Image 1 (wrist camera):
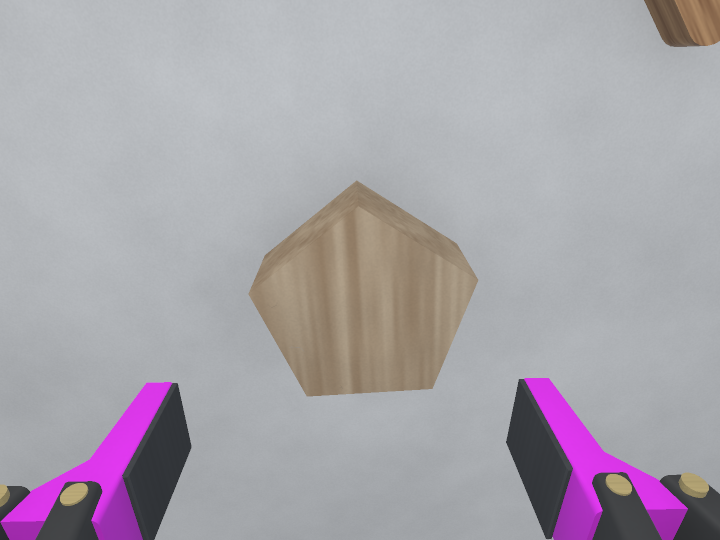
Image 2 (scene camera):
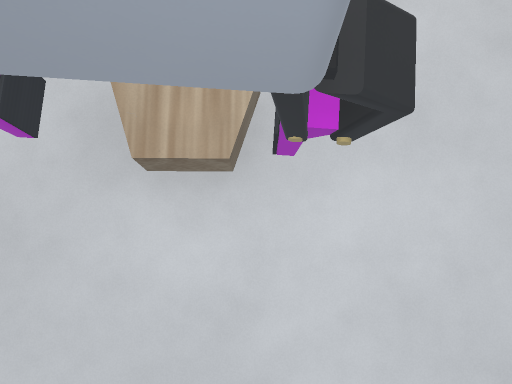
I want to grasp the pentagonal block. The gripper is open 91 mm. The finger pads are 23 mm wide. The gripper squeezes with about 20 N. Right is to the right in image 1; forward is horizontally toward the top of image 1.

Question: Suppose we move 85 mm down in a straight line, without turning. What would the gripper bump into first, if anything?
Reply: The table
